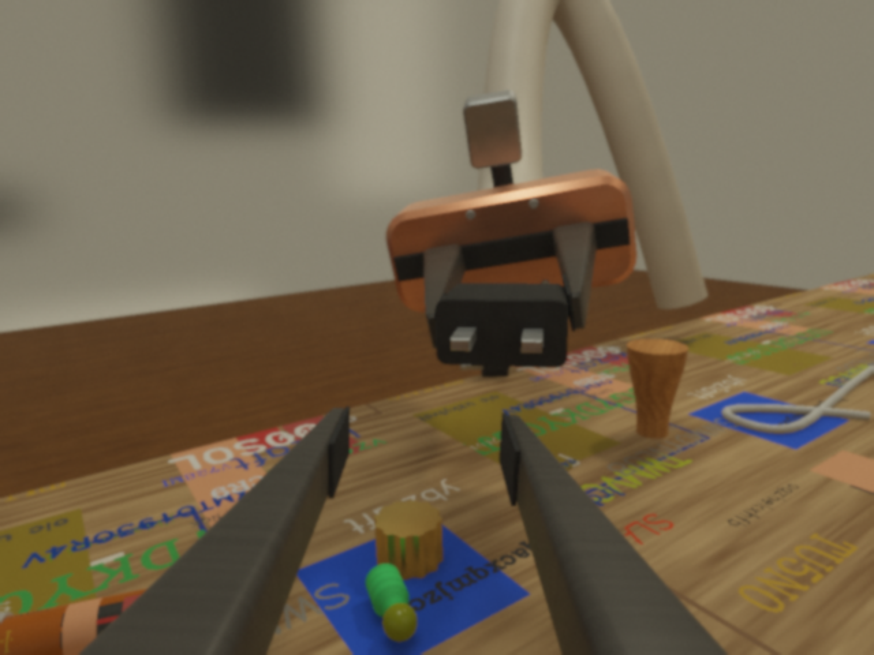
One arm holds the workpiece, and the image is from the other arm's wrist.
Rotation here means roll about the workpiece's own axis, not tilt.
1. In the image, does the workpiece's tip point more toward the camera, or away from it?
Toward

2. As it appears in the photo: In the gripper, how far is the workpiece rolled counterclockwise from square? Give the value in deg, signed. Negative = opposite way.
-9
